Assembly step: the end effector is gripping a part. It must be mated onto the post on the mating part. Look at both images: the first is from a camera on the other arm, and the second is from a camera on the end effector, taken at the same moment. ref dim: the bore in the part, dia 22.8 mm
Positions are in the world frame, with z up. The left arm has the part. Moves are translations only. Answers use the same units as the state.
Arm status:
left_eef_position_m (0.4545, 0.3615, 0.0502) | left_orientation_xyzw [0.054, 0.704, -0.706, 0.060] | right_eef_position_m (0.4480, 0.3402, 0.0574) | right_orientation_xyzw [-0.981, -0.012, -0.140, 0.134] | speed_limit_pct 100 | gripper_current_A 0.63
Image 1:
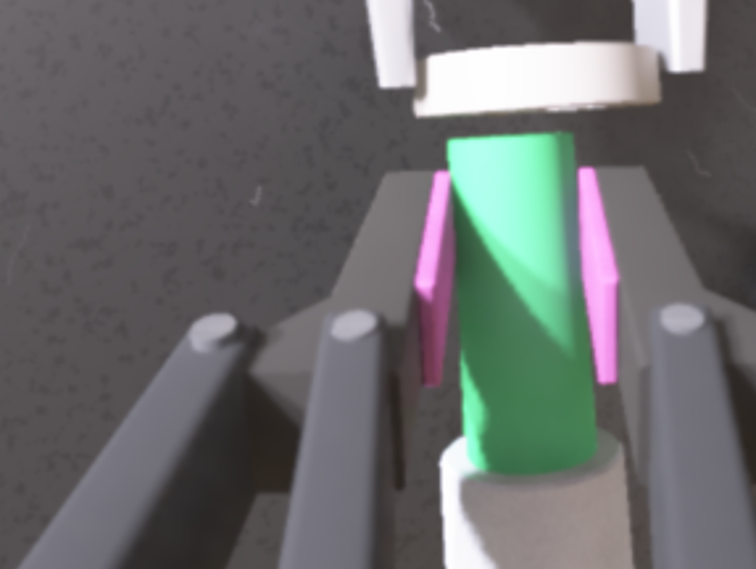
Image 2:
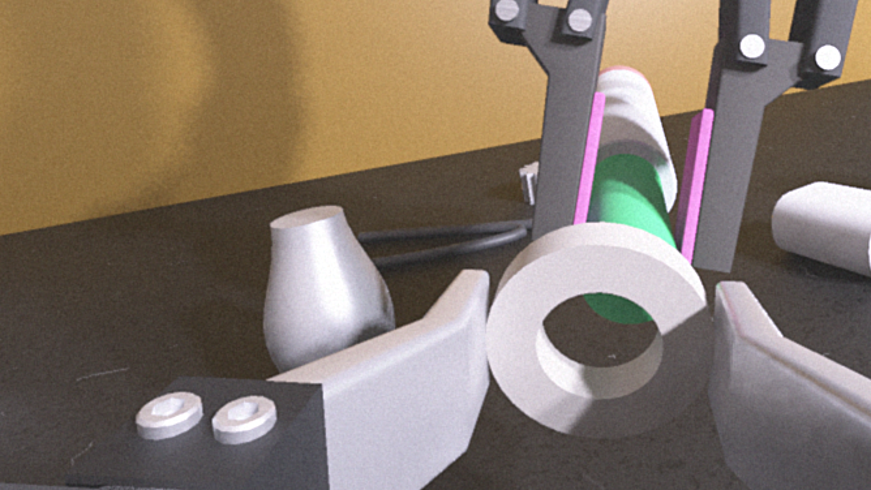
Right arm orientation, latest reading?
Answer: [-0.981, -0.012, -0.140, 0.134]
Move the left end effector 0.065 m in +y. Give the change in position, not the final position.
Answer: (0.0000, 0.0650, 0.0000)
